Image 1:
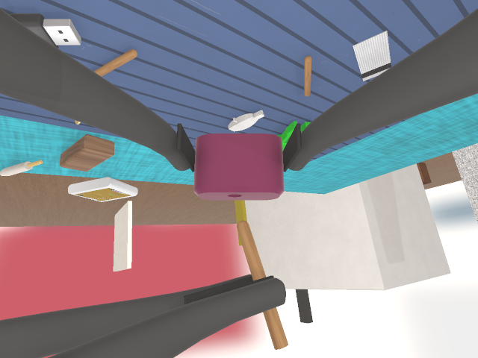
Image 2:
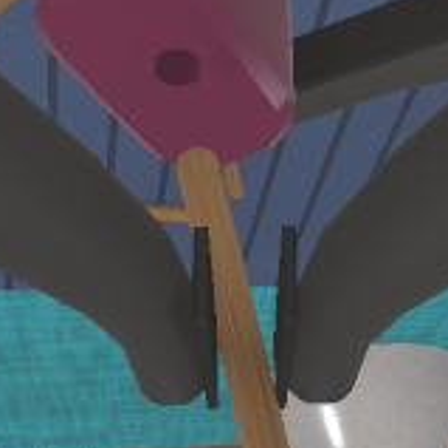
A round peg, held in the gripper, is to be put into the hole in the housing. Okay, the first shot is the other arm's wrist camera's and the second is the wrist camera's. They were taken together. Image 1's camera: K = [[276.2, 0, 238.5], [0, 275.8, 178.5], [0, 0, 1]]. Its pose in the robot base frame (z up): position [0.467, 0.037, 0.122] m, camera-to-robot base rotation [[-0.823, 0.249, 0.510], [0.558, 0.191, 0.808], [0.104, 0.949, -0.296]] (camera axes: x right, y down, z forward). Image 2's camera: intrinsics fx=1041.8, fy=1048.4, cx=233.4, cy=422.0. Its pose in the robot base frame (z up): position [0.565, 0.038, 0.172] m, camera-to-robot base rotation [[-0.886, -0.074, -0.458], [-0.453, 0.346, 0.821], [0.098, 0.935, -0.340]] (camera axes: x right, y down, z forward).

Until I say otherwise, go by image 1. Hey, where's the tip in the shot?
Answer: [241, 220]
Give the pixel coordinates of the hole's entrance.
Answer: [234, 195]
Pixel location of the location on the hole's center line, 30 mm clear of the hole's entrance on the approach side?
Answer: [234, 281]
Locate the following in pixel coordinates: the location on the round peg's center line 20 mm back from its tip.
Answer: [259, 277]
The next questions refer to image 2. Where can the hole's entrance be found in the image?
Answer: [177, 68]
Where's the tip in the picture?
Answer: [193, 149]
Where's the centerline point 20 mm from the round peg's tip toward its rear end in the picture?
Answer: [237, 330]
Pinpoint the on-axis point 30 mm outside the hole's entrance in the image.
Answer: [171, 314]
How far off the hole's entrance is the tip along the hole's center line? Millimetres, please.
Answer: 9.4 mm
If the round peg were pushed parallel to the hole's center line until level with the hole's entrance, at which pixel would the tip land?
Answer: [194, 79]
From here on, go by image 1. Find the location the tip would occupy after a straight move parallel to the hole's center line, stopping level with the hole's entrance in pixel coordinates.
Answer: [241, 195]
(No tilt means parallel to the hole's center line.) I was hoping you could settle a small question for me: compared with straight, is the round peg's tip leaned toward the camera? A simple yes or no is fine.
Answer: No
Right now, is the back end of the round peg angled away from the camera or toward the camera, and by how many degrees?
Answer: Toward the camera, 6 degrees
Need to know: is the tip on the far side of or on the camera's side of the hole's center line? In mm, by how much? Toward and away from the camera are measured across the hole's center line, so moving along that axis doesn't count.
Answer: 0.7 mm to the camera's side
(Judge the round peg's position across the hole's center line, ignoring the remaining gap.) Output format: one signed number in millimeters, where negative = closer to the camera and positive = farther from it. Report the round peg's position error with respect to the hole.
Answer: -0.7
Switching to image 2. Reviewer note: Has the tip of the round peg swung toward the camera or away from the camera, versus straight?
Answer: The tip has swung 12° toward the camera.
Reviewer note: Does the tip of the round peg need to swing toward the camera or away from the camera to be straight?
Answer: The tip needs to swing 12° away from the camera.
